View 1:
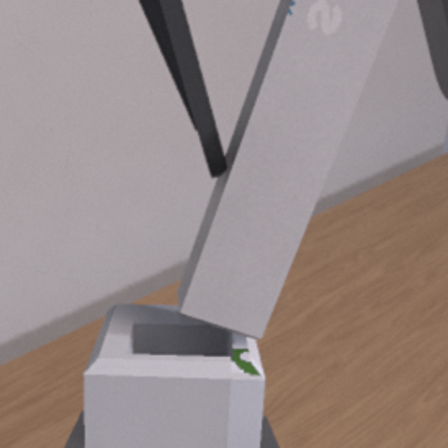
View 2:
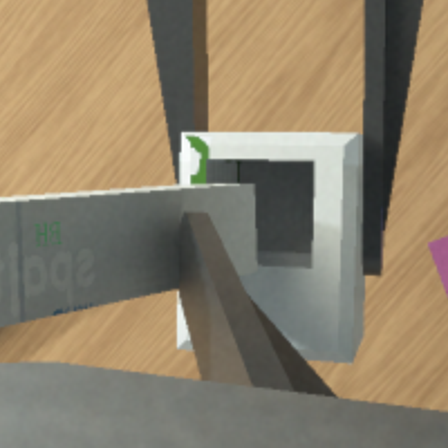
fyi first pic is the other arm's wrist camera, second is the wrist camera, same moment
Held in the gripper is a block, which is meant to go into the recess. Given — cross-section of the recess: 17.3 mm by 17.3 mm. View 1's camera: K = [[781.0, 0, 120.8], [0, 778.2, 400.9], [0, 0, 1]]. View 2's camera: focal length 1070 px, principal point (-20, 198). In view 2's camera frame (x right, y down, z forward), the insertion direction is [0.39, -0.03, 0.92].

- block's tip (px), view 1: (216, 317)
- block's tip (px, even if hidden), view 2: (217, 227)
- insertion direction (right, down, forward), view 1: [0.00, 0.92, 0.38]
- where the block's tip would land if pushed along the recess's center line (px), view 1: (215, 335)
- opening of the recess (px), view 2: (258, 212)
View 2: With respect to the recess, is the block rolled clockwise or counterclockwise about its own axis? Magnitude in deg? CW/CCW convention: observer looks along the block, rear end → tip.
counterclockwise, 3°
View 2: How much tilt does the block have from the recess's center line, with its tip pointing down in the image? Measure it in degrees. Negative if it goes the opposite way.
-1
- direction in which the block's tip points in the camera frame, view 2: [0.65, -0.04, 0.76]
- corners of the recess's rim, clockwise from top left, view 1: (133, 323), (229, 325), (234, 357), (125, 354)
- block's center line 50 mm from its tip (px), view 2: (28, 253)
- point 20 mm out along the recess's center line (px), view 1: (184, 220)
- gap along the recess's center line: 3.3 mm
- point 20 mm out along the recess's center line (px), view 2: (237, 218)
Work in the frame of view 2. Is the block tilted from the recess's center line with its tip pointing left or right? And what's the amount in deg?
right, 17°
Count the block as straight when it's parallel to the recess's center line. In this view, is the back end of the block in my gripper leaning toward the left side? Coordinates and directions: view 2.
Yes
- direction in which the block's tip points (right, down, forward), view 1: [-0.30, 0.88, 0.36]
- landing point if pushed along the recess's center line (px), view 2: (221, 226)
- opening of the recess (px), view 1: (180, 339)
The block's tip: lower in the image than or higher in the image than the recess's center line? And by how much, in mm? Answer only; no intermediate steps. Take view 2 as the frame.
lower, 2.3 mm
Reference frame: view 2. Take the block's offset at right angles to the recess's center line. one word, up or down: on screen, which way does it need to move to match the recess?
up
